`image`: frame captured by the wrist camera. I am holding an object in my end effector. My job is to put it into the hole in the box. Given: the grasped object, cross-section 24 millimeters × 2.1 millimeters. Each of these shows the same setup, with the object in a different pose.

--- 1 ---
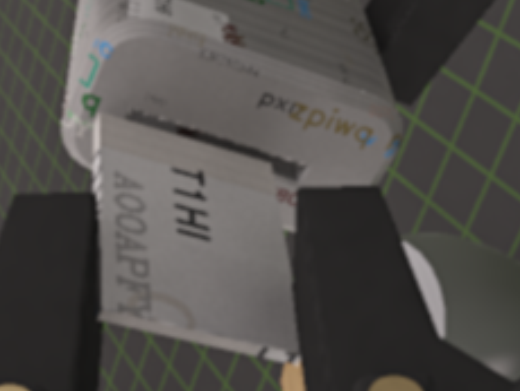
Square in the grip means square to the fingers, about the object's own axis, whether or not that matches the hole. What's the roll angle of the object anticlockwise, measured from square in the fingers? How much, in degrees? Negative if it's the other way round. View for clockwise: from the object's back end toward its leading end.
-25.6
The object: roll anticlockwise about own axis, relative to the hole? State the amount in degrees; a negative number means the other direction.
-2.1
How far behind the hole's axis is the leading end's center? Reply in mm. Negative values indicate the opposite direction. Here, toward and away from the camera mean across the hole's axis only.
-2.0
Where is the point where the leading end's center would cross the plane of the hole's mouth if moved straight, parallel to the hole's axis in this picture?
(184, 138)
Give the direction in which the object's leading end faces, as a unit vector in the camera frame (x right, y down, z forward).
[-0.07, -0.70, 0.71]

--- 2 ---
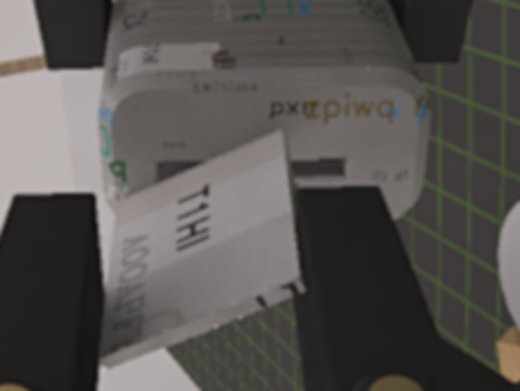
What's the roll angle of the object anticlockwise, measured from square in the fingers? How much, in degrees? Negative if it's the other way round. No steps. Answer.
26.3
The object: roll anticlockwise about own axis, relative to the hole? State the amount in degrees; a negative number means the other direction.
26.3
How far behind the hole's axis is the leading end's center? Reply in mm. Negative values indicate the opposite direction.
-0.7
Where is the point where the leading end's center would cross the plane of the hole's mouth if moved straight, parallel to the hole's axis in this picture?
(201, 170)
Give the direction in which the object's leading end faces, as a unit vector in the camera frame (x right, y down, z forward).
[0.01, -0.55, 0.84]

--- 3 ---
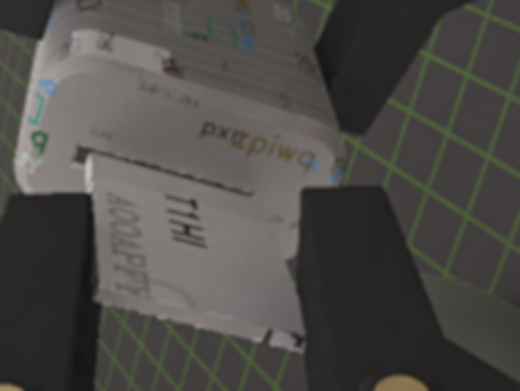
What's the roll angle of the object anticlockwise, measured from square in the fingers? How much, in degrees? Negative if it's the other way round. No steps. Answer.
-21.6
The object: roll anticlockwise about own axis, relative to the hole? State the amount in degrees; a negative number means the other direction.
-1.2
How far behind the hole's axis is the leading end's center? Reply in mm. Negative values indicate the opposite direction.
-1.6
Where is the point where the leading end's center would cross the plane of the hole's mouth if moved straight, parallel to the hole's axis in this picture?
(174, 169)
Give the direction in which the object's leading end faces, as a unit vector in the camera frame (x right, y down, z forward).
[-0.11, -0.48, 0.87]

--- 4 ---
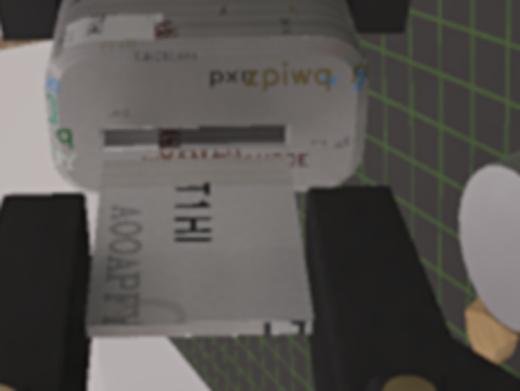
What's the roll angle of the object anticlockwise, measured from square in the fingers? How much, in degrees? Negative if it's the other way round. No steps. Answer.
0.0
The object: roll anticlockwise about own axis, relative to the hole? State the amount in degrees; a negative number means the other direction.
0.0
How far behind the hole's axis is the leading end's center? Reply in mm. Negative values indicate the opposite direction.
0.0
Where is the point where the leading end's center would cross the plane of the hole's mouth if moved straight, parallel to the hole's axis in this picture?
(195, 137)
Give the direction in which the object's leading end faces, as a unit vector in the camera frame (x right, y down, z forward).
[-0.01, -0.59, 0.81]

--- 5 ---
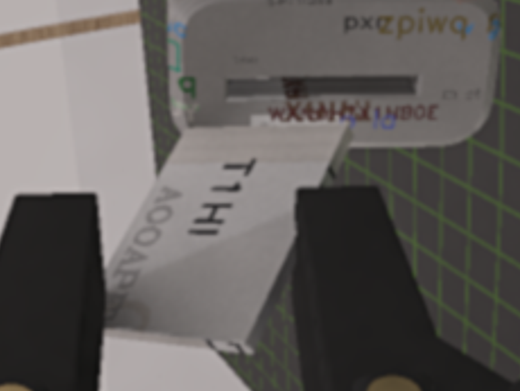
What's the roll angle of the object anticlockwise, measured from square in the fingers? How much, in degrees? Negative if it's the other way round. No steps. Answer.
28.1
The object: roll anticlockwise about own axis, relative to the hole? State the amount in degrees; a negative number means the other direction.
23.8
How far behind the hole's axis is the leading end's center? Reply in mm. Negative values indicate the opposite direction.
1.0
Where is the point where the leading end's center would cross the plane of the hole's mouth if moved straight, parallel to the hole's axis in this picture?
(263, 105)
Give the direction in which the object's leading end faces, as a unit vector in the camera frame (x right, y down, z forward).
[0.41, -0.76, 0.51]

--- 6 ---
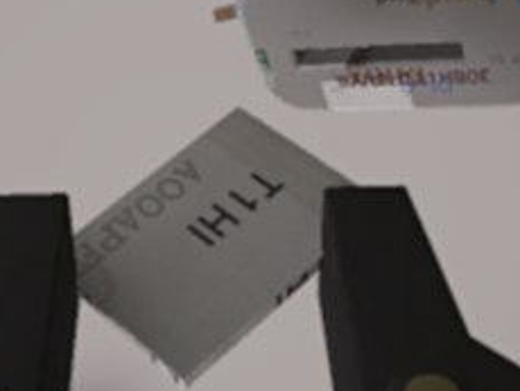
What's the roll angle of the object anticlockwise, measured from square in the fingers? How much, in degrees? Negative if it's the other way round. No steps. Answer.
10.0
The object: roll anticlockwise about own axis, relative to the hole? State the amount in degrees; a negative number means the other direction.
-17.3
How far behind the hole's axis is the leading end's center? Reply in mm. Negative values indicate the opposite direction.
0.6
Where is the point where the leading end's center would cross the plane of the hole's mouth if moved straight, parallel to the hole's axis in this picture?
(363, 52)
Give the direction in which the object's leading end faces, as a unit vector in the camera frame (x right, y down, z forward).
[0.72, -0.59, 0.35]

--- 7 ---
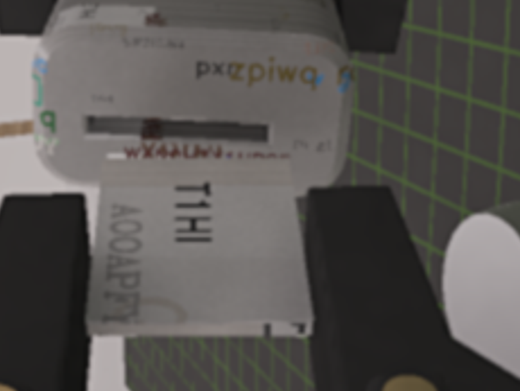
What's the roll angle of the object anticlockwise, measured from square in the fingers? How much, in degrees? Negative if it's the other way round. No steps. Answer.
-1.4
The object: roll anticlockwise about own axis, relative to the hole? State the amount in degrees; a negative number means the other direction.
2.1
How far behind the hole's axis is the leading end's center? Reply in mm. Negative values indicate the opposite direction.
1.3
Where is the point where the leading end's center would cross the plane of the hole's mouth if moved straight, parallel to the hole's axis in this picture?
(197, 140)
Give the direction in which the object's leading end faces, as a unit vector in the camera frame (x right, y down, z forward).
[-0.01, -0.59, 0.81]

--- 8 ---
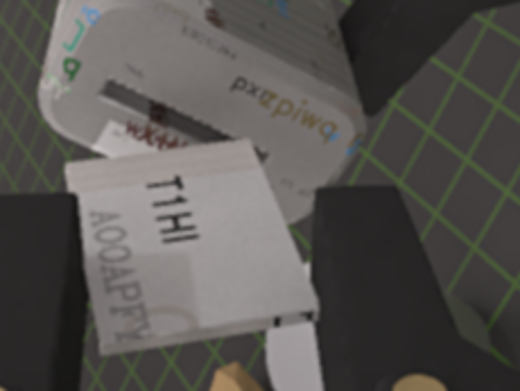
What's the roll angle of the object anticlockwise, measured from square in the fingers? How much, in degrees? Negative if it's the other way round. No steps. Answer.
-0.4
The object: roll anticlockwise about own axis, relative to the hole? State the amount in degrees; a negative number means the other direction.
30.5
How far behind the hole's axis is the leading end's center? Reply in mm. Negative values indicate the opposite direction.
0.0
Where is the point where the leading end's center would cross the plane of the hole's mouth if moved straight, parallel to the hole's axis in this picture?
(159, 126)
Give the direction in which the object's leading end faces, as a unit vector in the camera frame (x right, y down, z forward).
[-0.20, -0.63, 0.75]
